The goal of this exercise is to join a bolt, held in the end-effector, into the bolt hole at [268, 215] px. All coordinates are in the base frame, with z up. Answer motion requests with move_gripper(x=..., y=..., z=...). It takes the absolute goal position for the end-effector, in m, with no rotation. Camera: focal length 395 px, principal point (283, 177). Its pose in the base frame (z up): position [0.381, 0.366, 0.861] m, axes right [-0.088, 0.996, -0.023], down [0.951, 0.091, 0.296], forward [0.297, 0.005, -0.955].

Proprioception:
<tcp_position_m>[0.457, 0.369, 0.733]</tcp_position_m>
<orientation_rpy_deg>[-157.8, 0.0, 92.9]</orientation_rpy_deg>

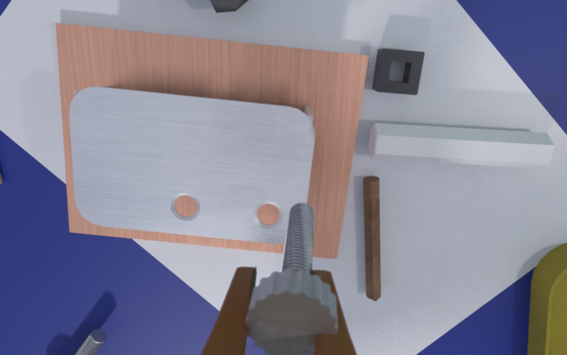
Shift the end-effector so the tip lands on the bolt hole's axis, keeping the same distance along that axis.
move_gripper(x=0.470, y=0.353, z=0.733)

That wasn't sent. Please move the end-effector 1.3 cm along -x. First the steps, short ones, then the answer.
Now at [0.457, 0.369, 0.733]
Move by [-0.013, 0.000, 0.000]
x: 0.457 - 0.013 = 0.444
y: 0.369 + 0.000 = 0.369
z: 0.733 + 0.000 = 0.733
Answer: move_gripper(x=0.444, y=0.369, z=0.733)
